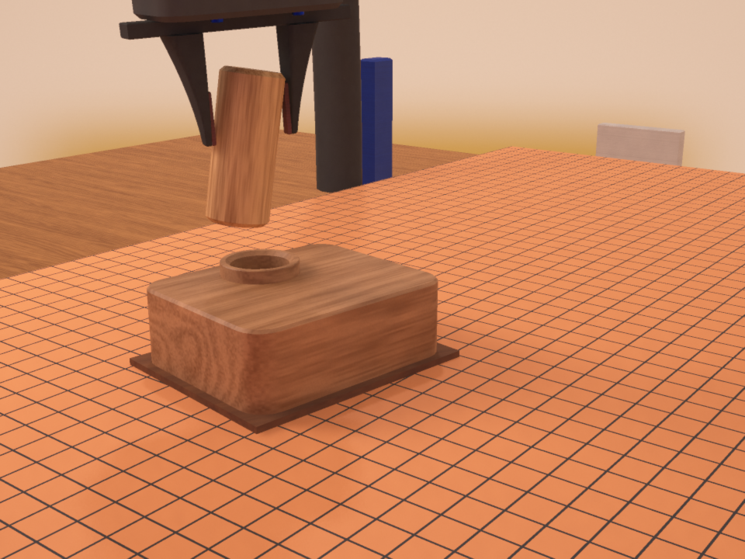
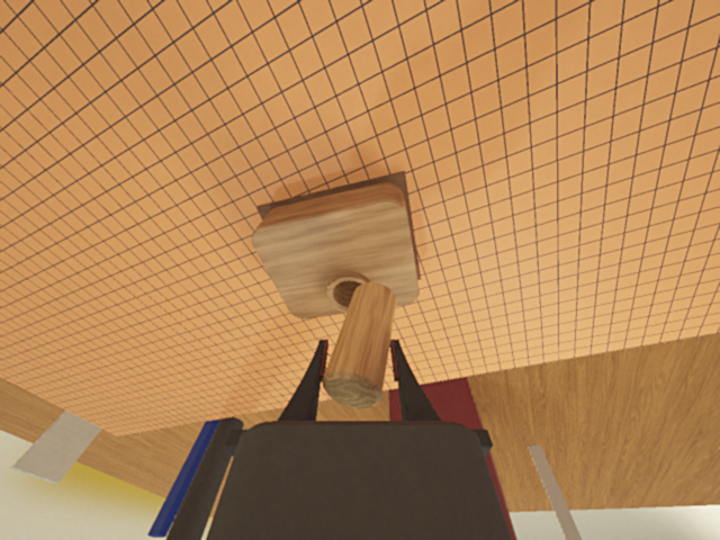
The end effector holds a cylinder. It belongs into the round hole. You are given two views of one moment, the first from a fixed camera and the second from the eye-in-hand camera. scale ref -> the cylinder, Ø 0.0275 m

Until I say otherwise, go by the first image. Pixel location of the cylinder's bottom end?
[236, 222]
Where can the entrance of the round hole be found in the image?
[259, 259]
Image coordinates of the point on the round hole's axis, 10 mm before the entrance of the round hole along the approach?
[258, 238]
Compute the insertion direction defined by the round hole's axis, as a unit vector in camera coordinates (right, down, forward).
[0.00, 0.95, 0.30]
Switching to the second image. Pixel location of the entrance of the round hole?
[350, 296]
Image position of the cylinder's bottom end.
[375, 297]
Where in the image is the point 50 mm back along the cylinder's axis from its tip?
[357, 365]
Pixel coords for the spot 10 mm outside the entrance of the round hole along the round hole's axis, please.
[349, 305]
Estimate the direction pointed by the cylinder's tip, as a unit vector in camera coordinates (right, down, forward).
[0.22, -0.57, 0.79]
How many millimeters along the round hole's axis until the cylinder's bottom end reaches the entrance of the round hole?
24.7 mm
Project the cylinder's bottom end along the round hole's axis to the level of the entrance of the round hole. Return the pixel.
[375, 274]
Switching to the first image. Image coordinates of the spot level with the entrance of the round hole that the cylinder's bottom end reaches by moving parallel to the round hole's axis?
[239, 277]
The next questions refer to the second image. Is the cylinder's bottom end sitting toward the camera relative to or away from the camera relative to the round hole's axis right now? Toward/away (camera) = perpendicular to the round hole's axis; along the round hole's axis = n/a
toward
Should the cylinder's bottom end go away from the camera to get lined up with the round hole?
yes
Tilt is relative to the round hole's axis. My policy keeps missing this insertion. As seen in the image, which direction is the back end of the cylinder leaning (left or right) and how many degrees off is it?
Left, 9 degrees
